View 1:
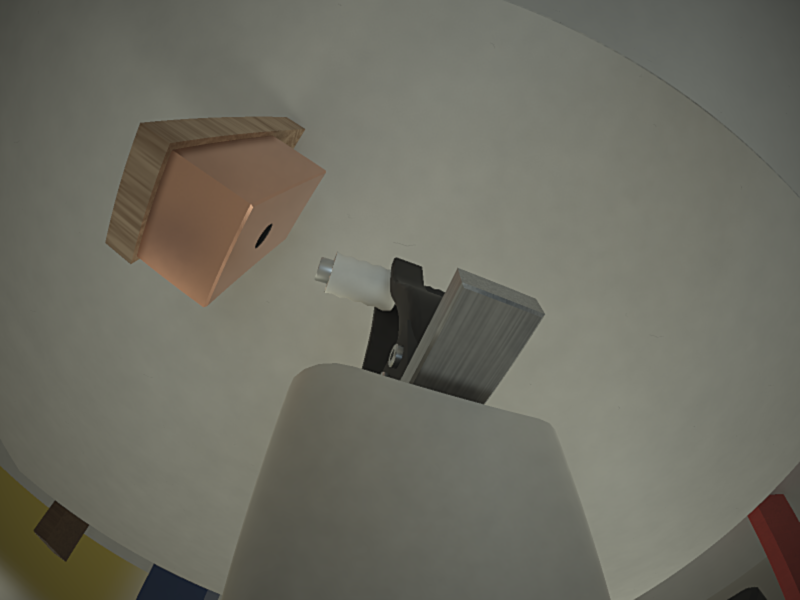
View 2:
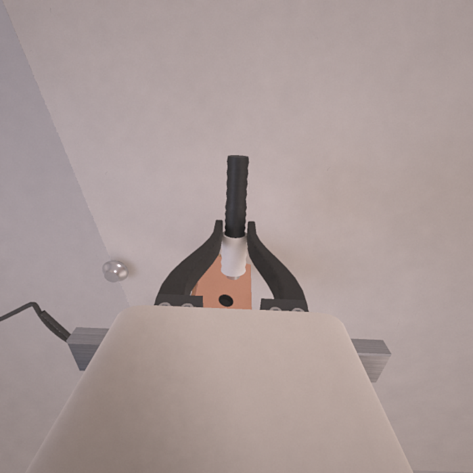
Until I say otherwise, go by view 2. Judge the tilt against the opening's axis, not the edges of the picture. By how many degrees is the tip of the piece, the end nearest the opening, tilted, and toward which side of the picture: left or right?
15.8° to the right

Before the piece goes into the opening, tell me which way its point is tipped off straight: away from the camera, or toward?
Toward

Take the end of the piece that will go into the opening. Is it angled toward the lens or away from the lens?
Toward the lens

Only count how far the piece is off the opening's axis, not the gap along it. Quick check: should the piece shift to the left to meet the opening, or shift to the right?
It should shift to the right.
